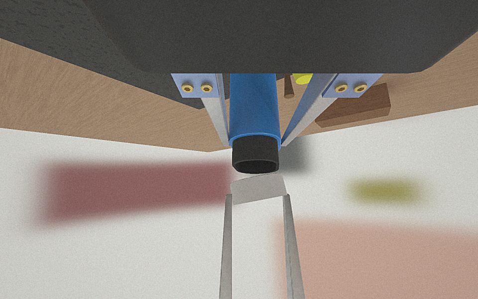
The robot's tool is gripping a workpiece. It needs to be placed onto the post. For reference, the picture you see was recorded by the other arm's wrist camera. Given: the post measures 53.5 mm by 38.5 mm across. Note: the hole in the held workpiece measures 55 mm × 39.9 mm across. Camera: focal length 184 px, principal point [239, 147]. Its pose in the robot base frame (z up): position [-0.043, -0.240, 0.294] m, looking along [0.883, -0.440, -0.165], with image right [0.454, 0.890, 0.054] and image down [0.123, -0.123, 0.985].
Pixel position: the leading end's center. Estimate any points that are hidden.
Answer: [254, 180]
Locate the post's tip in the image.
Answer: [256, 167]
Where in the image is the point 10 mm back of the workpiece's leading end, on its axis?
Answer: [256, 191]
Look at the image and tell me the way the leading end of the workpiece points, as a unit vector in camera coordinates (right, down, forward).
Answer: [-0.18, -0.94, 0.28]
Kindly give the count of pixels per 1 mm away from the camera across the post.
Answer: 0.3
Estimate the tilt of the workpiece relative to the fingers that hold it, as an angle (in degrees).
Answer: 10°
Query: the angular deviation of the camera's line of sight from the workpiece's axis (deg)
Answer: 85°
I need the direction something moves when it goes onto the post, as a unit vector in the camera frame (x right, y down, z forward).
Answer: [0.00, -0.94, 0.33]
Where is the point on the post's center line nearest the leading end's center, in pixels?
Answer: [256, 178]
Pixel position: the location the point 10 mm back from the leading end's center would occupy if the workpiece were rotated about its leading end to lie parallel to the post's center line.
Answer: [254, 191]
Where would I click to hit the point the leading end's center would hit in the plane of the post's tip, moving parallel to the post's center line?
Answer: [254, 170]
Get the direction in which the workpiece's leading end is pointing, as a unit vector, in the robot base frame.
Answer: [0.05, -0.17, -0.98]
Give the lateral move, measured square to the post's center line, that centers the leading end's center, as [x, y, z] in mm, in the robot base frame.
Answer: [-8.8, 5.6, -1.8]
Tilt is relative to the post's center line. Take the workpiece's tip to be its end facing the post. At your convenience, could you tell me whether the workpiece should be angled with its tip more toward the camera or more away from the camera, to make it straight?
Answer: Away
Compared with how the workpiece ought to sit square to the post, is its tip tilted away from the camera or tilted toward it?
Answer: Toward it
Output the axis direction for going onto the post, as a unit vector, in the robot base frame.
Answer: [0.18, -0.03, -0.98]
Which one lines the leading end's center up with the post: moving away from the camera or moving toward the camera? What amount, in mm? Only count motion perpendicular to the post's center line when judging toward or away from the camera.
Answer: Can't tell exactly from this view: somewhere between 14 mm toward and 2 mm away. A closer look or another angle would help.
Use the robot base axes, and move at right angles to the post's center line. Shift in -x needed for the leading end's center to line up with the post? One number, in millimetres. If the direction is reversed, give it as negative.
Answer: 9
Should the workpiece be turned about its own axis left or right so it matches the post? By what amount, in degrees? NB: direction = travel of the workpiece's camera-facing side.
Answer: Left, 14°
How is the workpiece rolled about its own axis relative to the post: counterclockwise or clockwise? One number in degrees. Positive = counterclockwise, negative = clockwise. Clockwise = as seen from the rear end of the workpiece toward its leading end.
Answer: -14
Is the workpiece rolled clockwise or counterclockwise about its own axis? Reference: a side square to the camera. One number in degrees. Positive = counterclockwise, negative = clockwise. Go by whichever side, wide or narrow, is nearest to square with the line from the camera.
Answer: -10
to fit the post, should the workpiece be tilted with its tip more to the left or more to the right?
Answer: right
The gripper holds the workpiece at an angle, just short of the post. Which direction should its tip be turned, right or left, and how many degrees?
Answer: Right, 10 degrees
